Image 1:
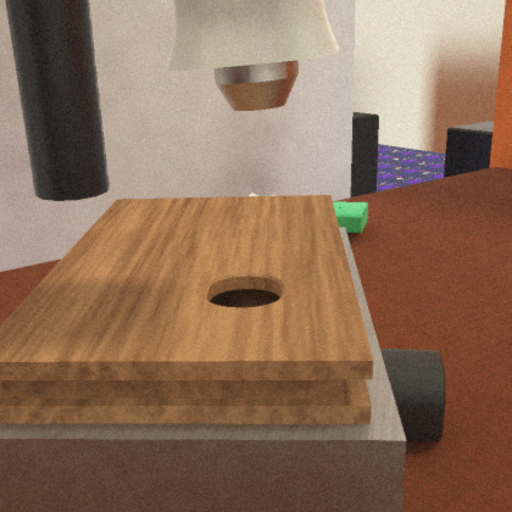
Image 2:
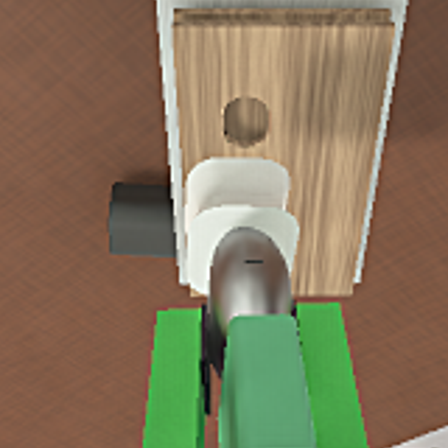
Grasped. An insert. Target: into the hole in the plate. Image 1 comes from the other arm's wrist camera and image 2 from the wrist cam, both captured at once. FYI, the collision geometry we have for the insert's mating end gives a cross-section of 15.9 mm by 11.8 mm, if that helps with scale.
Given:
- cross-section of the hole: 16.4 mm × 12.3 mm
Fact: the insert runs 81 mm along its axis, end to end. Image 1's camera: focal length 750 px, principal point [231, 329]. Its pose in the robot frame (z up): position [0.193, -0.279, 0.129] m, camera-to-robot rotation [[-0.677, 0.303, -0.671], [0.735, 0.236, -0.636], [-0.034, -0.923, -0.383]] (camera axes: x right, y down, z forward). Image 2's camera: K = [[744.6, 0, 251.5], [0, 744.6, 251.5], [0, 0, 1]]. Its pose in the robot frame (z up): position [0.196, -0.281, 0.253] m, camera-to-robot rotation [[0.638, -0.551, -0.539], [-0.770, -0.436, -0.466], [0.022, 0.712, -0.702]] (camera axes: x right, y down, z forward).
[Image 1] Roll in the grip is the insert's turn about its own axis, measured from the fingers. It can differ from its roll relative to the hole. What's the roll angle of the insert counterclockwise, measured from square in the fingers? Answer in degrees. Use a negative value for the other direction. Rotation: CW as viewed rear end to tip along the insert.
-7.0
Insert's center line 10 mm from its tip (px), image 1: [254, 34]
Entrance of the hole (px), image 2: [245, 123]
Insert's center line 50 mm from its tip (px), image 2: [252, 353]
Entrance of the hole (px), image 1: [244, 289]
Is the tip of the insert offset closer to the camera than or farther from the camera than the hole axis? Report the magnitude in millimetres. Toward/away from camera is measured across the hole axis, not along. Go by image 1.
Closer, 3.2 mm
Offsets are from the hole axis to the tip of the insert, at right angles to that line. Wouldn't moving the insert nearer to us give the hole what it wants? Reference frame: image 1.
No
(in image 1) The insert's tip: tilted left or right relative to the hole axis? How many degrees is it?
Right, 3.6°
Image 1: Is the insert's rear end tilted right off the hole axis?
No
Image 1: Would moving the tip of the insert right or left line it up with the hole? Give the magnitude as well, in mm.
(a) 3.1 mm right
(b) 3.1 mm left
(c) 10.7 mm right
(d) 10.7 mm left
b
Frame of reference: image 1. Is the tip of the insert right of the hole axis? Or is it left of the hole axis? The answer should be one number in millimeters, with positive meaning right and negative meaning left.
+3.1
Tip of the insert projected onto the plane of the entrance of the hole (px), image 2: [233, 114]
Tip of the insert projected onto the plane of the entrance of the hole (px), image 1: [263, 295]
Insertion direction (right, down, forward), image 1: [0.03, 0.92, 0.38]
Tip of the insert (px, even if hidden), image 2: [234, 186]
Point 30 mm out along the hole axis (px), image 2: [247, 196]
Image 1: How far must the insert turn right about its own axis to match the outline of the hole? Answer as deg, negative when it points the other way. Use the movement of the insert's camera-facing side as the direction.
+4.9
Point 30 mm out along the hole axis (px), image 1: [239, 103]
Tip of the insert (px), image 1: [259, 105]
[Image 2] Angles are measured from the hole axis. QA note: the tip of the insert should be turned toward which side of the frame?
Right
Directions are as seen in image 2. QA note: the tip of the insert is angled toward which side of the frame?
Left
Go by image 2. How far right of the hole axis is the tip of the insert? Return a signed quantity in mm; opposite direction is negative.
-3.2
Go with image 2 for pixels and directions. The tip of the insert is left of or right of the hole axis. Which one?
Left
